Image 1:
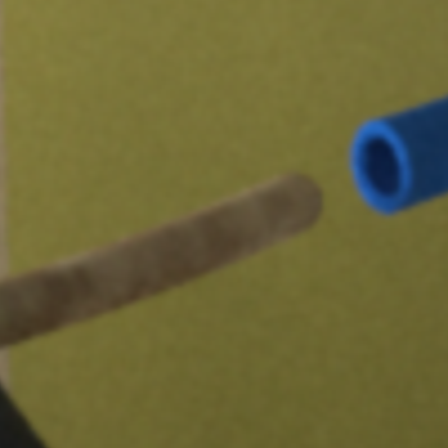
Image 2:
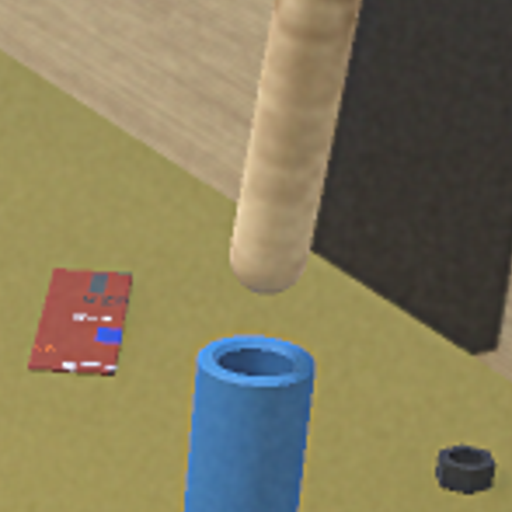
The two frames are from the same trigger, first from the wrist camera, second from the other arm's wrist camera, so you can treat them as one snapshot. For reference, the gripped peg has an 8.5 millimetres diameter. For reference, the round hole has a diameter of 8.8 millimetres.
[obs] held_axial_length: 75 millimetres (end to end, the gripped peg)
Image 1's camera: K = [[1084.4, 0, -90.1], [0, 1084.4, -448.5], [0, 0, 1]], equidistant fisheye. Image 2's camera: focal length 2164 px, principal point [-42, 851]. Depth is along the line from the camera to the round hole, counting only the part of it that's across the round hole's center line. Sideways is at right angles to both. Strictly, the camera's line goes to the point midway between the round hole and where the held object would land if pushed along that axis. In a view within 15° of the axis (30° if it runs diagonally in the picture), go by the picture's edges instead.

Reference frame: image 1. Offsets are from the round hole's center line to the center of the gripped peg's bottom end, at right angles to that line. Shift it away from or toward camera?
Toward
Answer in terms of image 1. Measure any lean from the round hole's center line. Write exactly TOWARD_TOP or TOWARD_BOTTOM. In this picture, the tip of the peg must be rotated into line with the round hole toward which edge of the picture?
TOWARD_BOTTOM
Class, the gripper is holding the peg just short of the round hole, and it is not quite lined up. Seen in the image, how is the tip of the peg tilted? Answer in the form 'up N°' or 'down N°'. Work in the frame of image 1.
up 8°
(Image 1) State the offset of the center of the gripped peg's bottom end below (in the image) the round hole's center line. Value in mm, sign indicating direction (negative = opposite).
1
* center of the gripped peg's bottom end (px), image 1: [318, 192]
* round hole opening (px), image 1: [378, 168]
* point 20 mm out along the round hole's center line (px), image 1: [249, 207]
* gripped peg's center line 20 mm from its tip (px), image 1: [180, 250]
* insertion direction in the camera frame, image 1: [0.97, -0.01, 0.23]
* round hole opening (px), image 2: [256, 358]
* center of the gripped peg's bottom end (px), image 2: [262, 288]
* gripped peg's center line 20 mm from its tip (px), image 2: [295, 118]
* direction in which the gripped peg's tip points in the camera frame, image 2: [-0.07, 0.70, 0.71]
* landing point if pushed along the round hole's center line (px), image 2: [254, 364]
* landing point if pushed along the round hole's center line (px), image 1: [373, 174]
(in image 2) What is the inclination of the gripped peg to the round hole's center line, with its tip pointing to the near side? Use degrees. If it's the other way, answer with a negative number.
-9
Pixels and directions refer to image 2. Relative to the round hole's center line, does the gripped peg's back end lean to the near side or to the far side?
near side
